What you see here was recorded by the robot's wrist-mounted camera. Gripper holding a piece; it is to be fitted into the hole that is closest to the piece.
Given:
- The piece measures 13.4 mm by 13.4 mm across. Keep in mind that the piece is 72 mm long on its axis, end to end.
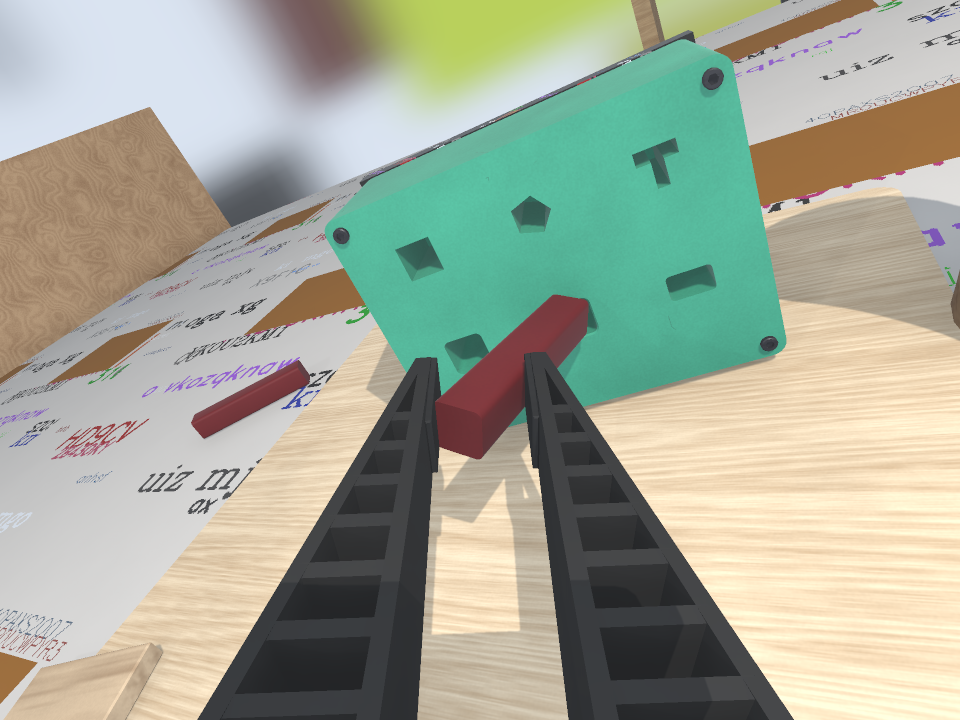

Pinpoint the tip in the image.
(568, 315)

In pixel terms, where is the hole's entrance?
(573, 320)

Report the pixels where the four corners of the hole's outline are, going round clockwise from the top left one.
(547, 310), (586, 297), (599, 331), (560, 343)

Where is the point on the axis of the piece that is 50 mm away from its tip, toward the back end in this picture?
(499, 387)

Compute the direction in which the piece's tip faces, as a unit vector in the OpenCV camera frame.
[0.48, -0.44, 0.76]

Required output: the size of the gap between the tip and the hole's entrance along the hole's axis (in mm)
4 mm

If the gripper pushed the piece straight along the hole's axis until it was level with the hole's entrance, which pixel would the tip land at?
(568, 309)

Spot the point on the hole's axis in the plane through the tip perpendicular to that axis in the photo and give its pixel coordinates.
(573, 326)

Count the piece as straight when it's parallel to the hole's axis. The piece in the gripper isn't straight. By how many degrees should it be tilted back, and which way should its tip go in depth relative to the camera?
6°, tip toward the camera

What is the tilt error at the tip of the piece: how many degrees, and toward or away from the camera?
6° away from the camera

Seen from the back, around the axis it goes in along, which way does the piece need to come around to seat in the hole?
Counterclockwise

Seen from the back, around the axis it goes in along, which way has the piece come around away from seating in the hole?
Clockwise

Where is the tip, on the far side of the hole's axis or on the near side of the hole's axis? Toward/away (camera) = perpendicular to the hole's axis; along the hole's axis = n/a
Near side

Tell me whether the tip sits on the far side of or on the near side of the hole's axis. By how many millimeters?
Near side, 4 mm
